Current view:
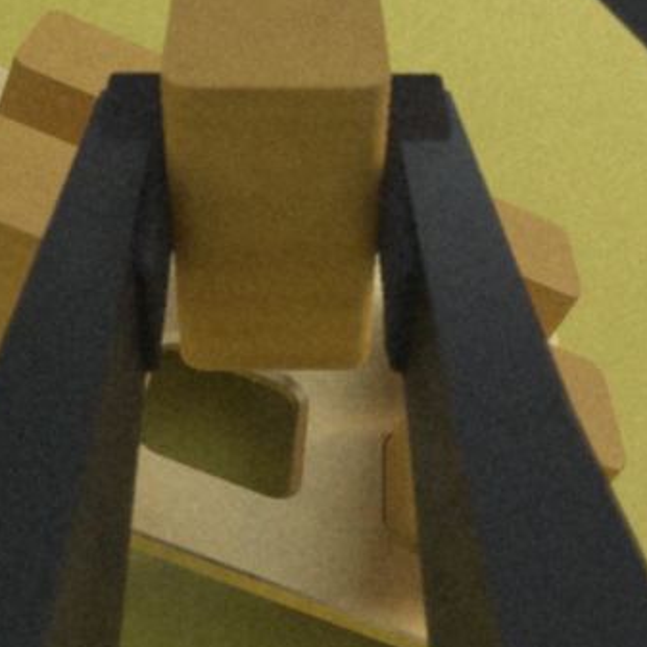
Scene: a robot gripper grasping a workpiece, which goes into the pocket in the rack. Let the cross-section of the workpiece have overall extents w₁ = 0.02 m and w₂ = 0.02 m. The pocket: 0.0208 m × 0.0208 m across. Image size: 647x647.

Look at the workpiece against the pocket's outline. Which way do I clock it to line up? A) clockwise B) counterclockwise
A

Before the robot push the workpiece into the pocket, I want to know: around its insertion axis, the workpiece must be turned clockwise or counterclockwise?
Clockwise

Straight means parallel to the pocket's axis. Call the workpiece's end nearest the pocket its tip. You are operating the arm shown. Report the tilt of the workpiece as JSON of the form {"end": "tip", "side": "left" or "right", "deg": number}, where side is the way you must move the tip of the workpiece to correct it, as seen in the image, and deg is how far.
{"end": "tip", "side": "left", "deg": 19}

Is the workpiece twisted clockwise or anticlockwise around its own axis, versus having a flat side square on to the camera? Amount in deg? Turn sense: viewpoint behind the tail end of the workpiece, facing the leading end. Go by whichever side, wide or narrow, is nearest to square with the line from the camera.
0°

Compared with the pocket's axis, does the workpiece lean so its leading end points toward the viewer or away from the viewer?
away

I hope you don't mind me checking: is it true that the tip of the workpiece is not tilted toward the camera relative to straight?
Yes

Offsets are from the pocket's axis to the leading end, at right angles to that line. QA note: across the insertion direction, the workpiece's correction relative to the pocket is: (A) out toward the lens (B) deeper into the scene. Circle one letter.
B
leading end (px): (274, 300)
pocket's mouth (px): (224, 410)
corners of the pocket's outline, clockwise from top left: (164, 330), (304, 386), (292, 500), (133, 438)
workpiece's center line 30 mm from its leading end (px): (275, 75)
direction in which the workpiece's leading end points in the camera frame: [0.00, 0.81, 0.59]
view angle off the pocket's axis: 49°
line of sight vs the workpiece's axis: 45°
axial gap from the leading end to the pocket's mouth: 25 mm
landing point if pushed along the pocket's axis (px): (192, 453)
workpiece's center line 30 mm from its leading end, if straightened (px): (394, 78)
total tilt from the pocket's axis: 24°
